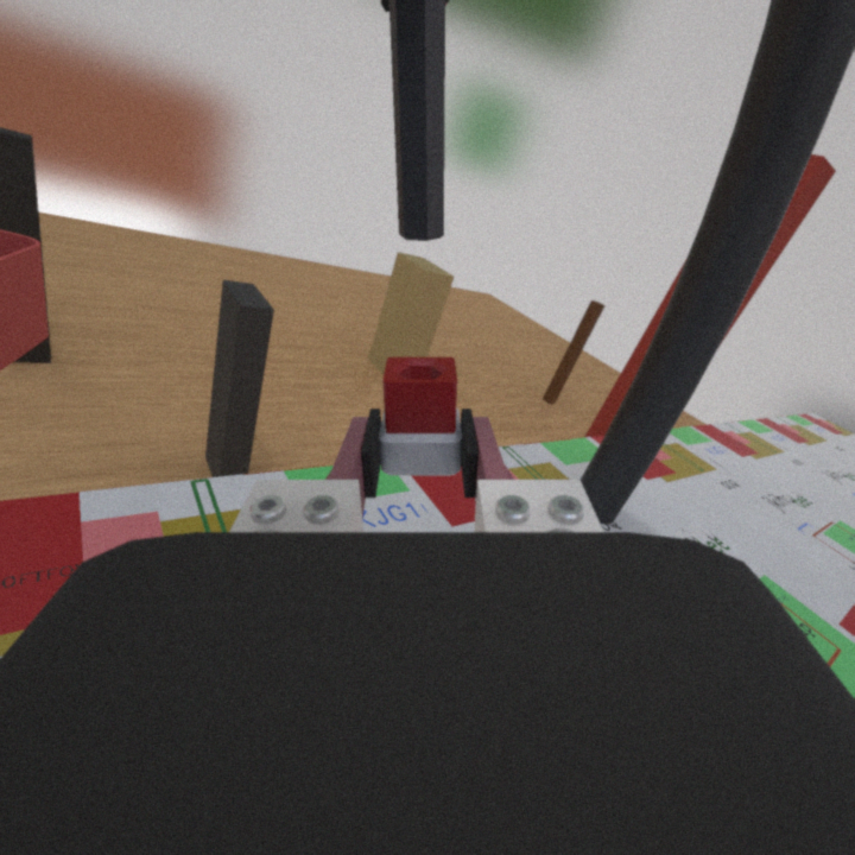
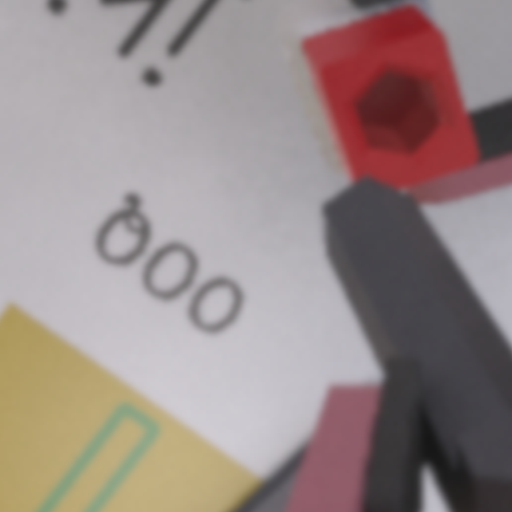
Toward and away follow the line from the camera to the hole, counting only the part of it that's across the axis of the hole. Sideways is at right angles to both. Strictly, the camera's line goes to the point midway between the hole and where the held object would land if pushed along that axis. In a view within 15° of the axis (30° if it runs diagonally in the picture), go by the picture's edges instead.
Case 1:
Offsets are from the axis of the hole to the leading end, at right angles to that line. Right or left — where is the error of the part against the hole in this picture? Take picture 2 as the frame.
Left
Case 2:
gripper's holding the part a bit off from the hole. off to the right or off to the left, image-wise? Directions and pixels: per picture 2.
to the left
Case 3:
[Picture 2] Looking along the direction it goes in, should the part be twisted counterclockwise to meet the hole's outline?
Yes.
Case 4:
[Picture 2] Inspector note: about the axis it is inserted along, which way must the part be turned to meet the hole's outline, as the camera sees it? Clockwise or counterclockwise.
counterclockwise
